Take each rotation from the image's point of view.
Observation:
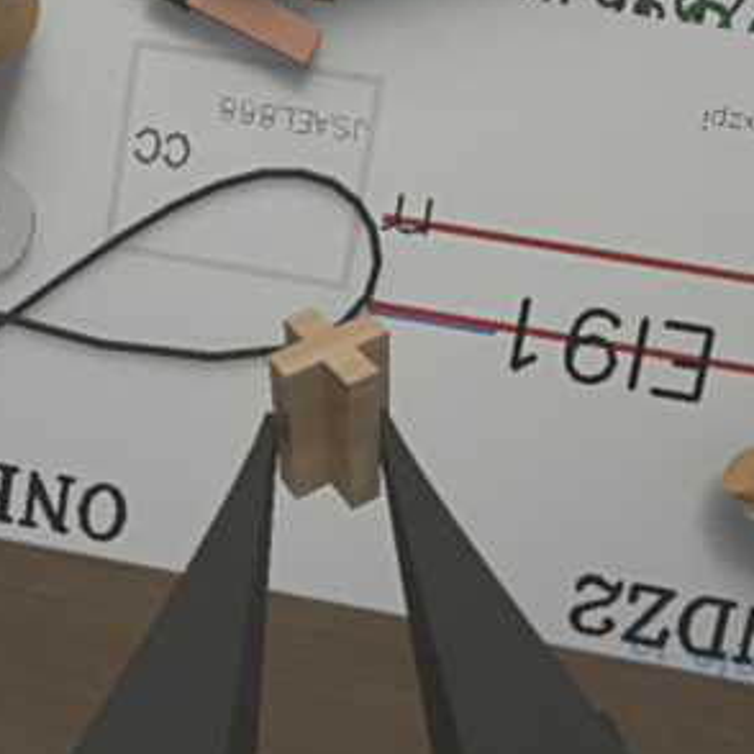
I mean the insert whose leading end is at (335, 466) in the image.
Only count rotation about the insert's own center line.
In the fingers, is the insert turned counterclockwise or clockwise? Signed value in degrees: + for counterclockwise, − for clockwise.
+30
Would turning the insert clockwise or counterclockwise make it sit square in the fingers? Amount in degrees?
30° clockwise
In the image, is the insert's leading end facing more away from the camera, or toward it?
Away
